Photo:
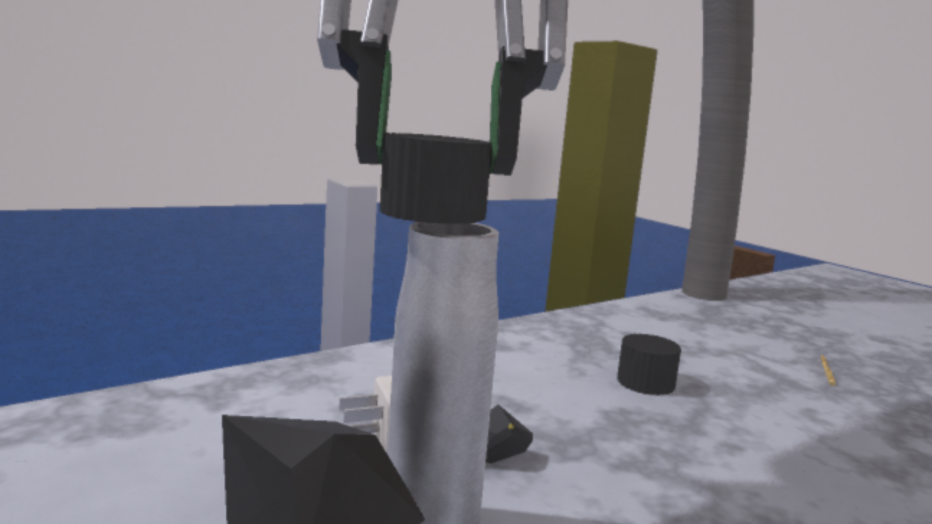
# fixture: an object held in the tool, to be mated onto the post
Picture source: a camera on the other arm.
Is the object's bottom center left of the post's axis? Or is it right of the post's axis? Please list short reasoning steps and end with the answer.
Bottom at (433, 213), post at (454, 227)
Gap along the axis ≈ 4.4 mm
Pushed straight on, it lands at (432, 225)
Its miss has a component of 22.1 px left
Scale that way ≈ 2.77 px/mm
Offset = 22.1 / 2.77 = 8.0 mm
So: Left
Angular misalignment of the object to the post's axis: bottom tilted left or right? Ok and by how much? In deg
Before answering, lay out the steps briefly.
Bottom at (433, 213)
20 mm back along its center line: (437, 158)
If it were straight, that would be at (437, 158)
The difference has a component of 0.2 px left
At about 2.83 px/mm, that's 0.2 / 2.83 = 0.1 mm
Its top leans asin(0.1 / 20) = 0° that way
So: 0°
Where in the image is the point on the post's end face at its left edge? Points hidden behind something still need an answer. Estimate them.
(411, 224)
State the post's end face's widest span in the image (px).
86 px
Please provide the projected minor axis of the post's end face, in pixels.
16 px
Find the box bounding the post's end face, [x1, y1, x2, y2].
[411, 219, 497, 237]
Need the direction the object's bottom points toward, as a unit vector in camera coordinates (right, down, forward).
[-0.09, 0.98, 0.19]
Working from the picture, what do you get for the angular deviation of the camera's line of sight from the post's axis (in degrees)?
79°
